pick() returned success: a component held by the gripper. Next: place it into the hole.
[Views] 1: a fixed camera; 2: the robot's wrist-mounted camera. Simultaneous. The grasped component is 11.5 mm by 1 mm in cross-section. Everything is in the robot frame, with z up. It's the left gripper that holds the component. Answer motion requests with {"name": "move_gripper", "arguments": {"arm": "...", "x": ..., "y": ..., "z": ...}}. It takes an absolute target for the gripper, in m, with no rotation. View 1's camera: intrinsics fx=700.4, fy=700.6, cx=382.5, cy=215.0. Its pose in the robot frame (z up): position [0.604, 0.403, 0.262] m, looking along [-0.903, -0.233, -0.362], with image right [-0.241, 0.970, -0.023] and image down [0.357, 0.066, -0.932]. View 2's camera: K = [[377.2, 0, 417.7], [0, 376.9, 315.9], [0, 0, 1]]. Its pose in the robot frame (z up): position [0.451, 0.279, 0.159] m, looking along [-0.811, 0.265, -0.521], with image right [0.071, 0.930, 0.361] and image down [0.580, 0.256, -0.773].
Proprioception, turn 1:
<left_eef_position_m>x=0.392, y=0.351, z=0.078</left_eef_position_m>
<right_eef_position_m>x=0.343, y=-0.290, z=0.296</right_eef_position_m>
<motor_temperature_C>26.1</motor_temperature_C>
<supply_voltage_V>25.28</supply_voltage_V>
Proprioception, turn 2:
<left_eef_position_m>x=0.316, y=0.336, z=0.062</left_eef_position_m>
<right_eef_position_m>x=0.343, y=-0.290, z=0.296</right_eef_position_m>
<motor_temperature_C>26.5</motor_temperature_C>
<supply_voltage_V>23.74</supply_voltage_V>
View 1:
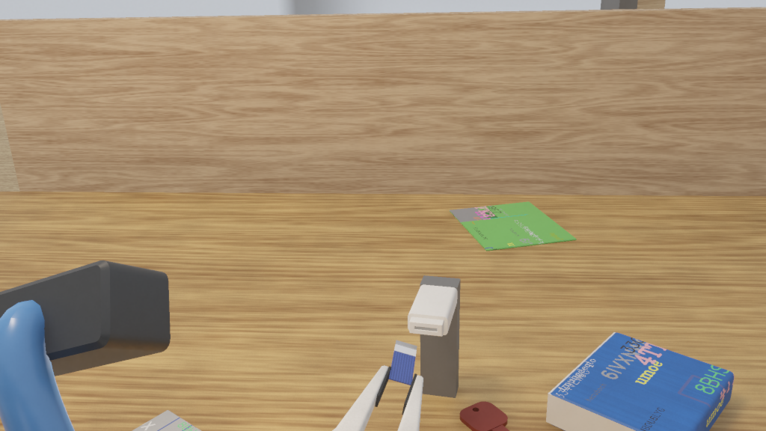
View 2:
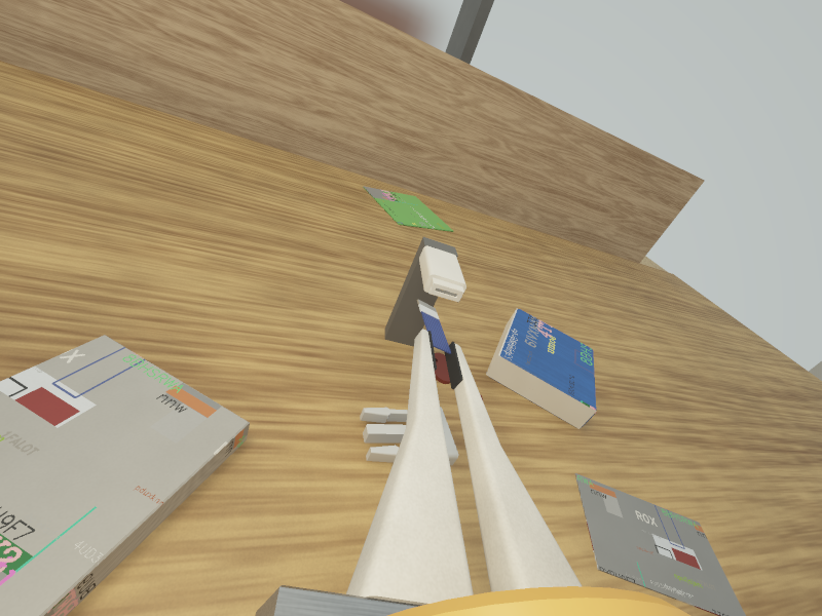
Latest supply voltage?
23.74 V
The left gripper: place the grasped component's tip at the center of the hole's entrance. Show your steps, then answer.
Now at x=0.316, y=0.336, z=0.062
Move by x=-0.006, y=0.009, z=0.007
x: 0.316 - 0.006 = 0.310
y: 0.336 + 0.009 = 0.345
z: 0.062 + 0.007 = 0.069
=> {"name": "move_gripper", "arguments": {"arm": "left", "x": 0.310, "y": 0.345, "z": 0.069}}
